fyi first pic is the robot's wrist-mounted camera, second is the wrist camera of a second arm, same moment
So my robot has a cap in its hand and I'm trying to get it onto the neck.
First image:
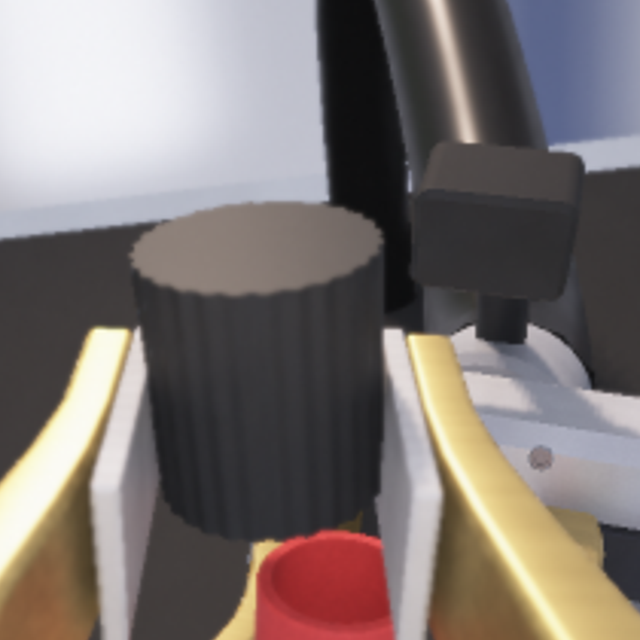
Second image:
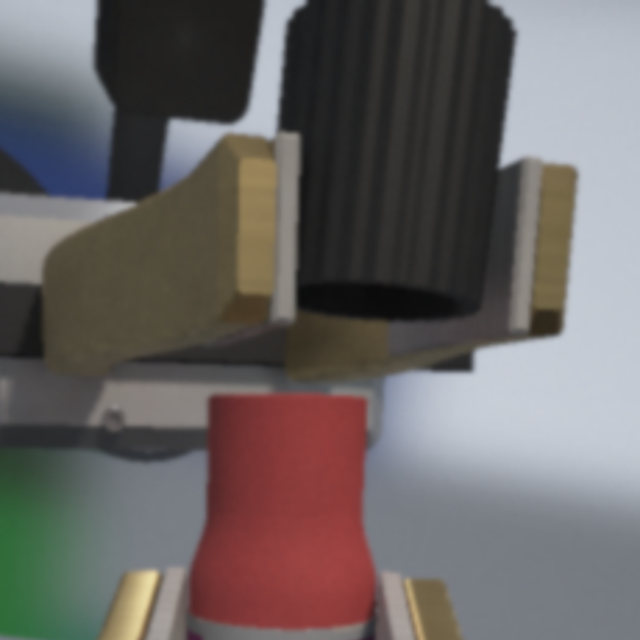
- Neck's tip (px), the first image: [341, 578]
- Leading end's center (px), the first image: [272, 475]
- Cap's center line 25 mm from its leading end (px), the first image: [256, 261]
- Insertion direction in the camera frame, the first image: [0.00, 0.87, 0.50]
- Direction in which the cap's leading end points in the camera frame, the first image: [0.08, 0.85, 0.52]
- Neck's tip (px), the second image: [287, 396]
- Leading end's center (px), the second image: [370, 302]
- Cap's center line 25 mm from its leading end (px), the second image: [396, 57]
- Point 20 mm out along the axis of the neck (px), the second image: [292, 211]
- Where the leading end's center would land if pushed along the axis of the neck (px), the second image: [365, 396]
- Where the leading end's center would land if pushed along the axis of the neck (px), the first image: [270, 551]

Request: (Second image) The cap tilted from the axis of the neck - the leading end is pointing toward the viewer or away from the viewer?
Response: Toward

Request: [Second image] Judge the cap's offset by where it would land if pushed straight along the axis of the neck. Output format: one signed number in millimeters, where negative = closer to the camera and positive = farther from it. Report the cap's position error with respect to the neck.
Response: -2

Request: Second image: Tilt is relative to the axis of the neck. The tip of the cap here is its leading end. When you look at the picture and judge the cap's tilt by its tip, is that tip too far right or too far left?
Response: The tip is too far left.

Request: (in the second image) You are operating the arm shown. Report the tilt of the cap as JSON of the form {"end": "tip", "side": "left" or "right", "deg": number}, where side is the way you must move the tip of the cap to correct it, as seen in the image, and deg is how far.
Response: {"end": "tip", "side": "right", "deg": 4}

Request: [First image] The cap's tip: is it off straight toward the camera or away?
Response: Away, by 2°.

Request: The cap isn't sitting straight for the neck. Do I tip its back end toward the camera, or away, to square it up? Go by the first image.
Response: Away

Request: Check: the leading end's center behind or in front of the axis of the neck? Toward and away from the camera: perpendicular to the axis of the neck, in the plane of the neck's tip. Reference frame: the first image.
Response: Behind

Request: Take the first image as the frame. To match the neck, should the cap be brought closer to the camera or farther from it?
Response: Closer

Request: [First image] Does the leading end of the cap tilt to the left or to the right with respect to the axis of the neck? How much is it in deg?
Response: Right, 5°

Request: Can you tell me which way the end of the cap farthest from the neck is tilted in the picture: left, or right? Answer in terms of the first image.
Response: Left
